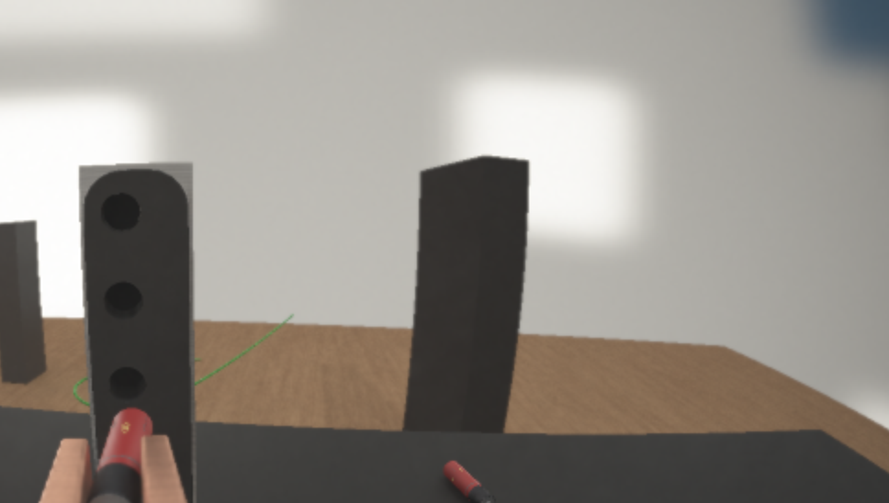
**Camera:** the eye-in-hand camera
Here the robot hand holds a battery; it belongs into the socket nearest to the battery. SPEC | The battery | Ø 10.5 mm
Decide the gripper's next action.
Tilt the battery's tail end 5° right, pivoting on its tip. Move the battery 1.9 mm left and 1.9 mm towards the camera. Then guide it straight in.
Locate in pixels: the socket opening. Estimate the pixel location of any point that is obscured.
(126, 385)
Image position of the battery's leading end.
(132, 426)
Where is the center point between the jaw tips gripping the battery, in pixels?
(117, 478)
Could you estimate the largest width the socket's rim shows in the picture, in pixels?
37
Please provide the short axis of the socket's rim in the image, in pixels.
35
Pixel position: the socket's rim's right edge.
(145, 385)
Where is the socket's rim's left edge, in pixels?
(108, 384)
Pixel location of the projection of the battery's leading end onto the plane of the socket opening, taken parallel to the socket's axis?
(132, 391)
